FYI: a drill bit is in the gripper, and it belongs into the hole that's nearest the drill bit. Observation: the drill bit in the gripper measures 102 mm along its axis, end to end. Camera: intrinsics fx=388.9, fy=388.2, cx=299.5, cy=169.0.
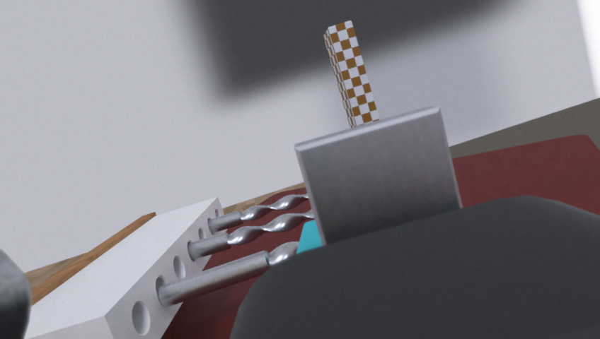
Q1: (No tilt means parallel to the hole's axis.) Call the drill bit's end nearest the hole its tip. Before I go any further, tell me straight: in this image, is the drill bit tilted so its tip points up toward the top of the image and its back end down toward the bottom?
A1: No
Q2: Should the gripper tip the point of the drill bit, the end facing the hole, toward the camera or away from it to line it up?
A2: Away from it
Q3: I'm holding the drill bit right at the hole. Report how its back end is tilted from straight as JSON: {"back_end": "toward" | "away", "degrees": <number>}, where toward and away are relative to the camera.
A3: {"back_end": "away", "degrees": 2}
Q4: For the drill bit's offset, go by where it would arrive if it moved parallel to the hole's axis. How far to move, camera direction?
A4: 3 mm away from the camera.
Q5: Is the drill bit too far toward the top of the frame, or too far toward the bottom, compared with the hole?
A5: Too far toward the bottom
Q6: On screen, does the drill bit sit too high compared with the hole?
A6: No
